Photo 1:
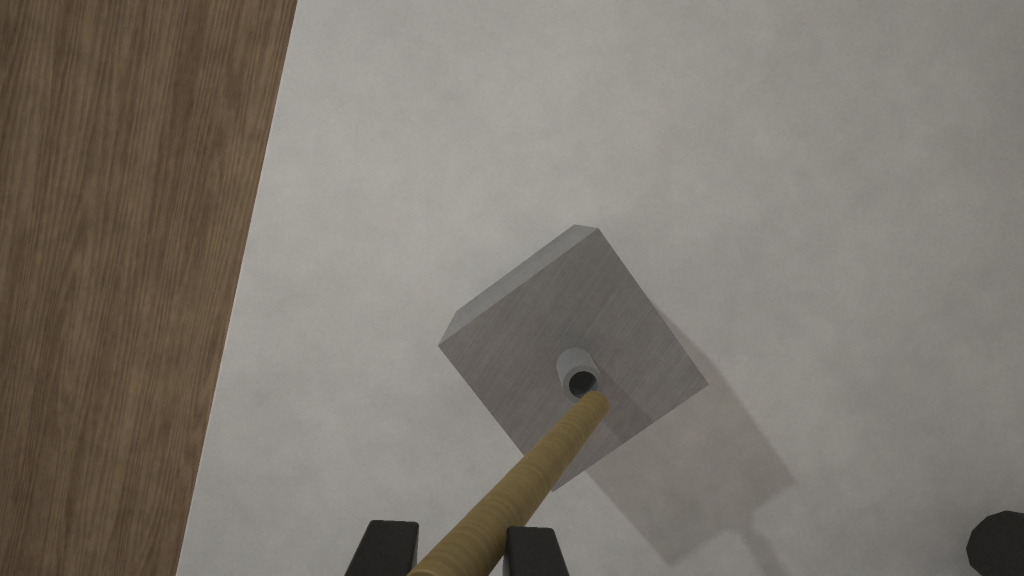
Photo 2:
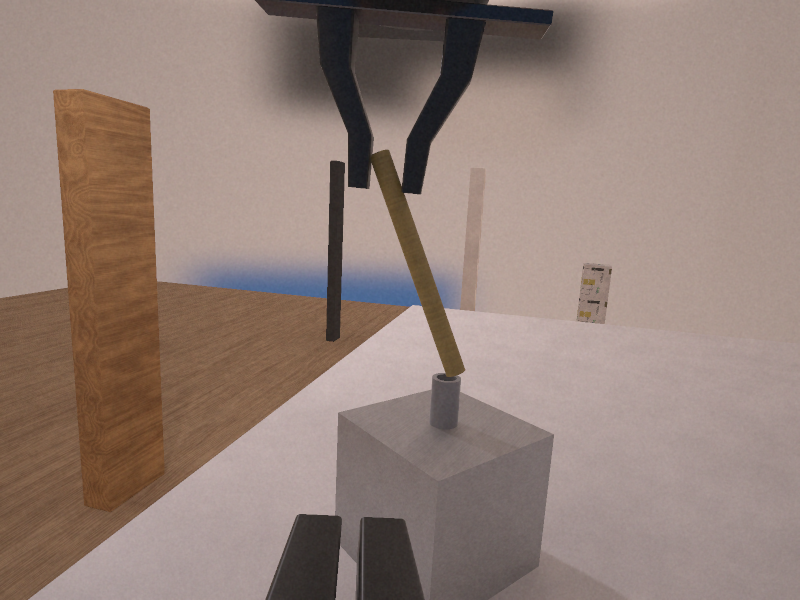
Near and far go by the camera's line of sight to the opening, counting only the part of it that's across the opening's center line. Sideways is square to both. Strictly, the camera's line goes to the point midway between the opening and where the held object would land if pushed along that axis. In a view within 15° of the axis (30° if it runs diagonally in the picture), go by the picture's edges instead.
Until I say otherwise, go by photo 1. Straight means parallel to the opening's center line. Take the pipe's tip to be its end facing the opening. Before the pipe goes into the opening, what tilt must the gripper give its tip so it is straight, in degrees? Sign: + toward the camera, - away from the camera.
+13.6°
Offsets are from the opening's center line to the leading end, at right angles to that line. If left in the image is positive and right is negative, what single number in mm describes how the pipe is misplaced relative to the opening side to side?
-1.0 mm
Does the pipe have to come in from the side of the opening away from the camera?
Yes
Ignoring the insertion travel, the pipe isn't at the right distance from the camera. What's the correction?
Bring it closer to the camera.
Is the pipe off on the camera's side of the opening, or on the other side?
the other side
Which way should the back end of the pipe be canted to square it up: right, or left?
It should be canted right.
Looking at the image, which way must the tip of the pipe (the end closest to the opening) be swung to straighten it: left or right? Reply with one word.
left
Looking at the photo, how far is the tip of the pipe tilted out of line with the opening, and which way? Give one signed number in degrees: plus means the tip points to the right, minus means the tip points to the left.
18.4°
